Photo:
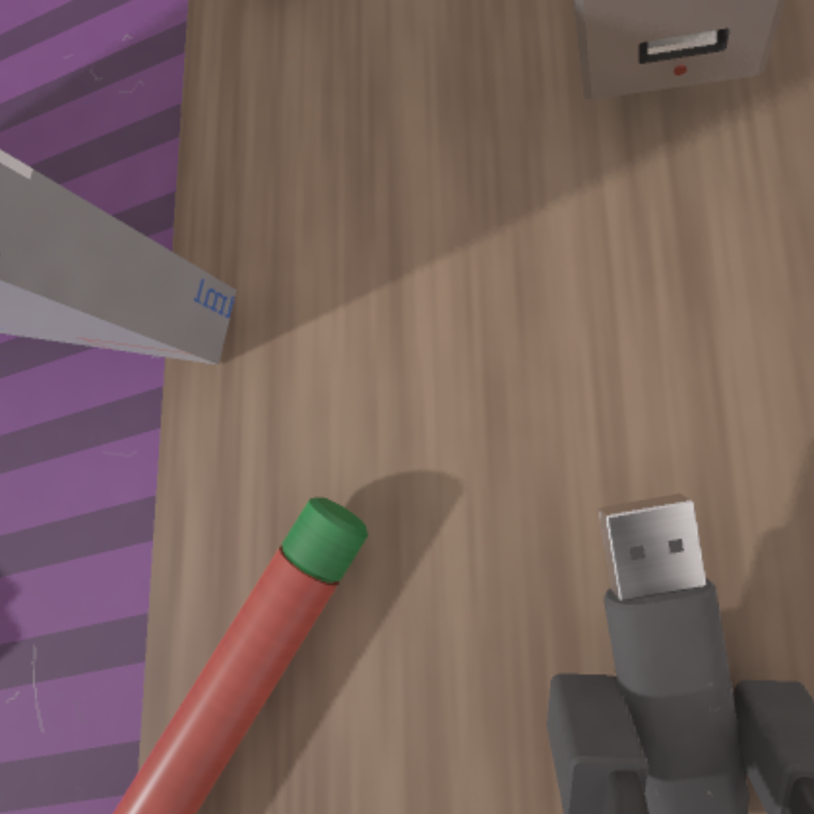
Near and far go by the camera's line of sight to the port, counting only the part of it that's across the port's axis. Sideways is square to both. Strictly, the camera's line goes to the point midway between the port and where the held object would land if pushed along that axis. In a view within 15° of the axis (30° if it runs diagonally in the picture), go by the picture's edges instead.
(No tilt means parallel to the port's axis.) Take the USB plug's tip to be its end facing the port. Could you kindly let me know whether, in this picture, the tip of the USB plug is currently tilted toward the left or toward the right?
The tip is tilted toward the left.
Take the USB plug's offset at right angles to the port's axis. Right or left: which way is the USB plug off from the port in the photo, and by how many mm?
Left, 8 mm
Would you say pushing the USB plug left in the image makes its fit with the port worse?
Yes
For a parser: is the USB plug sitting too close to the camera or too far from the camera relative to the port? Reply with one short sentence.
It is too far from the camera.
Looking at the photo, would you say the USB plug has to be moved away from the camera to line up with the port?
No
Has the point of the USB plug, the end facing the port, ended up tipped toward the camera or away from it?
Toward the camera
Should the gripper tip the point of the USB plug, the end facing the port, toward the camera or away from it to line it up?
Away from it
